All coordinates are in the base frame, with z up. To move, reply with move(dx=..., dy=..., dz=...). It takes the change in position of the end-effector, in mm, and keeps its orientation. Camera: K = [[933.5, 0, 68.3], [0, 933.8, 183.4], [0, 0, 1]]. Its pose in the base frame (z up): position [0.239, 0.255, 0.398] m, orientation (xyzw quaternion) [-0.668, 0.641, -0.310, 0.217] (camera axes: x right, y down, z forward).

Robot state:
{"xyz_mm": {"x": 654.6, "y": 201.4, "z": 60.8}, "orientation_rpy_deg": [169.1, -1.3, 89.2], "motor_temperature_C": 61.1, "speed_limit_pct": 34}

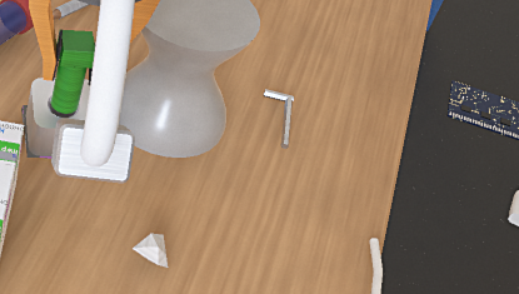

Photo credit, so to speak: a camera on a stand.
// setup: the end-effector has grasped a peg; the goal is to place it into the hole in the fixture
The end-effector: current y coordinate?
201.4
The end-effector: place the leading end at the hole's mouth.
move(dx=5.4, dy=-0.2, dz=-4.1)
